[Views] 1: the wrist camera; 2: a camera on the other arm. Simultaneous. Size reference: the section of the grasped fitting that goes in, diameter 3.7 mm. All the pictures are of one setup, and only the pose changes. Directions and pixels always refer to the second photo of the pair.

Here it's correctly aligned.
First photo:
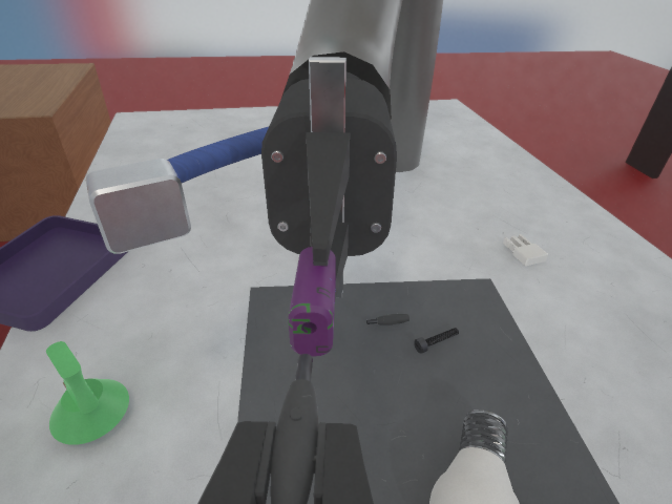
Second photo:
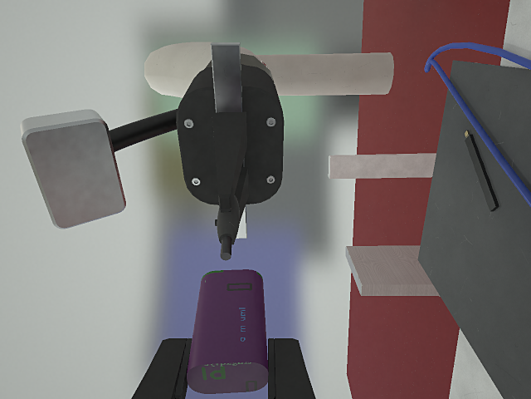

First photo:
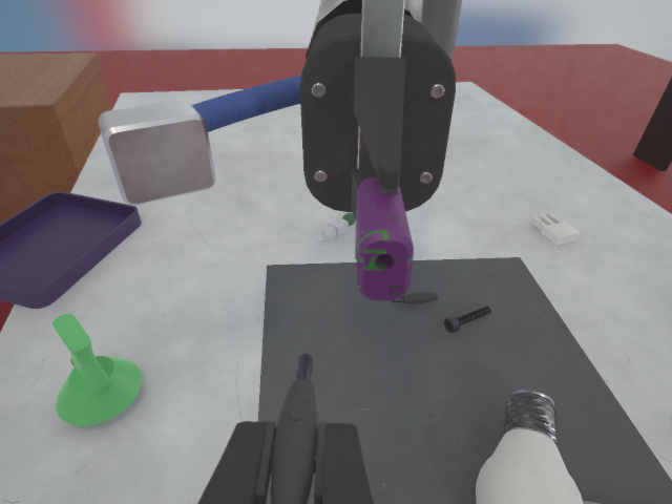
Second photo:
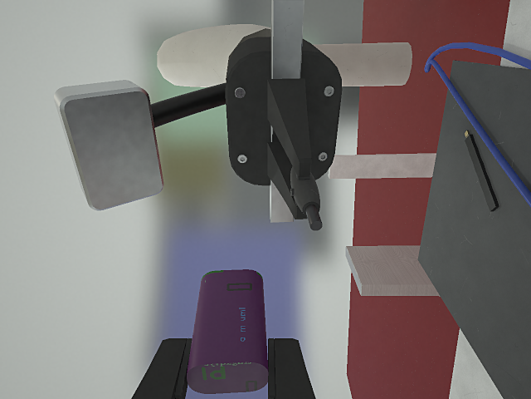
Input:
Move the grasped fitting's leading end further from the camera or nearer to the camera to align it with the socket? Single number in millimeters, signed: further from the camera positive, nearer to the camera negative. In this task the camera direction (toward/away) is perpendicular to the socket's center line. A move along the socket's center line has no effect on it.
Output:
15.9

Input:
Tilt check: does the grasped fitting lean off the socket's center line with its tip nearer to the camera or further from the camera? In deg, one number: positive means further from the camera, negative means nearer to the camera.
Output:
0

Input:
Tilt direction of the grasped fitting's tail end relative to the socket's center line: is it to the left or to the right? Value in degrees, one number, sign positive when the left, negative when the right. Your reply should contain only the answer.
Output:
1
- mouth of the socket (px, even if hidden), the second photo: (223, 280)
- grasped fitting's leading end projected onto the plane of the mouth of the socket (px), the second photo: (317, 231)
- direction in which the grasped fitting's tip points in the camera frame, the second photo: [0.06, 0.51, -0.86]

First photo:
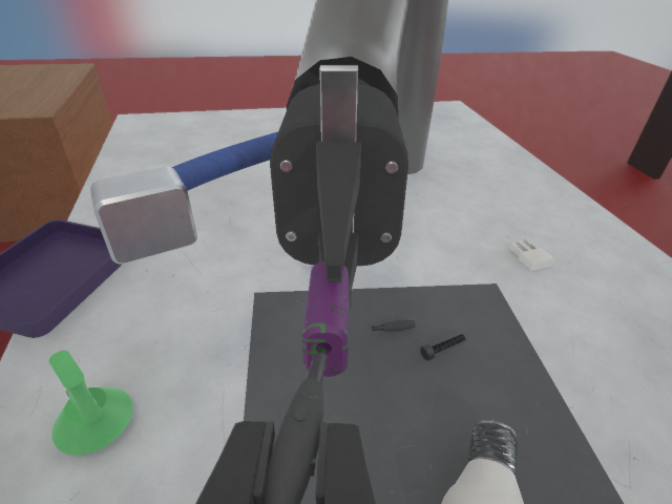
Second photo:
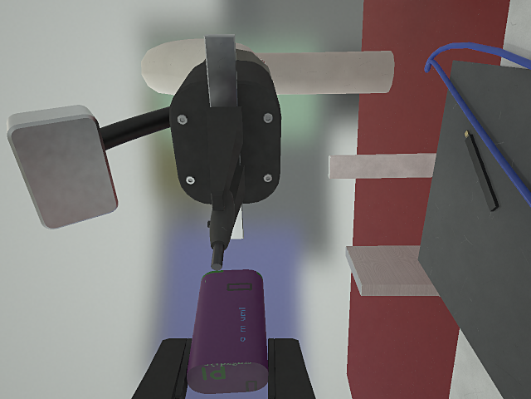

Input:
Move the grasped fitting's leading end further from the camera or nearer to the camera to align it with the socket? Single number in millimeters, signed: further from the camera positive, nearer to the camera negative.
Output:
0.1

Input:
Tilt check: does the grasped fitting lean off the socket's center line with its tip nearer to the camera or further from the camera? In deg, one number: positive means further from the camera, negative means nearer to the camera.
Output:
9

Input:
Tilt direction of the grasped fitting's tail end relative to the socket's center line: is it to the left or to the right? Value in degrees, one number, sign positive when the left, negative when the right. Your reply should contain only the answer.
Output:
-1
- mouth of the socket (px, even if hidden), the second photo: (223, 280)
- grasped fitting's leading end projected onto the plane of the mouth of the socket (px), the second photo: (215, 280)
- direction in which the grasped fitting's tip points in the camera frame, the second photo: [0.02, 0.64, -0.77]

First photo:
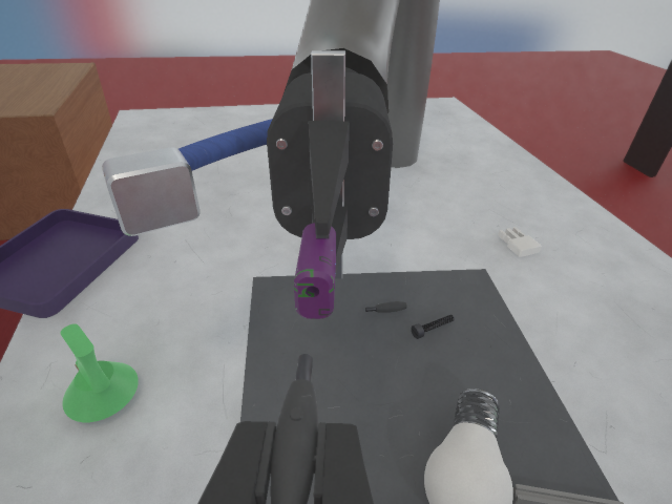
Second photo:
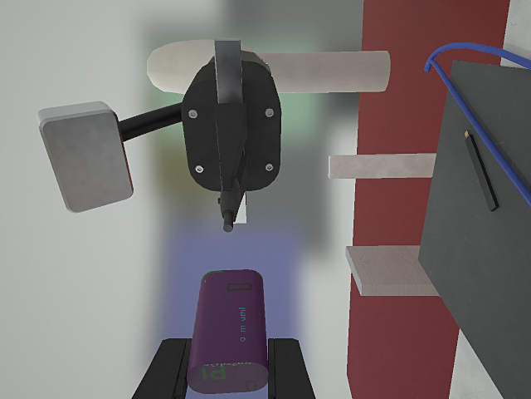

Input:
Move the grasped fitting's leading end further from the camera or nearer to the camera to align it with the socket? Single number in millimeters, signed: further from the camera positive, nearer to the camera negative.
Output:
-0.2

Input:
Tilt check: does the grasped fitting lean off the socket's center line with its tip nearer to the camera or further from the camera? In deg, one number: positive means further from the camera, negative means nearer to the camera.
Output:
0

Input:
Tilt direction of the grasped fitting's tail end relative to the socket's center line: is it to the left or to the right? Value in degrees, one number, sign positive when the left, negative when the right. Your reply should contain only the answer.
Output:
0
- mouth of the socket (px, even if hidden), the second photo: (223, 280)
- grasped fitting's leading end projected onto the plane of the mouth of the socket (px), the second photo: (224, 281)
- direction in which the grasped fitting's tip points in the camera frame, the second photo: [0.05, 0.51, -0.86]

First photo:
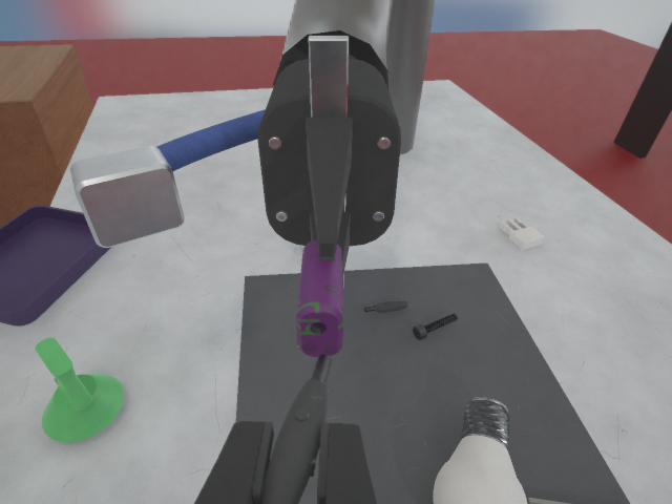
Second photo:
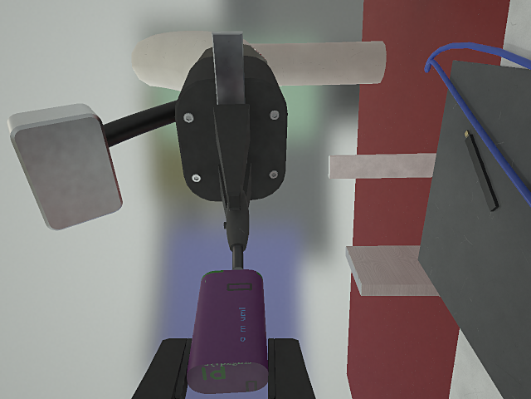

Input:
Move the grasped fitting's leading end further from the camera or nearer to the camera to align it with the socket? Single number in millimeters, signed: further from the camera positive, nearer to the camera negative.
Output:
-1.5

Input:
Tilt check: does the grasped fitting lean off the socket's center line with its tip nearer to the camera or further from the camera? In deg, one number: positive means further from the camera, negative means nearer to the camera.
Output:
13

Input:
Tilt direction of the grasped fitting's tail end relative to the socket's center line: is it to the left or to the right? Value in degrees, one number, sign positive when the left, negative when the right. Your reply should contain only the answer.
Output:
2
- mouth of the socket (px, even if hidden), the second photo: (223, 280)
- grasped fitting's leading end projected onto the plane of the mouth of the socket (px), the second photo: (237, 284)
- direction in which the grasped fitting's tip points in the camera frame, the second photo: [0.07, 0.69, -0.72]
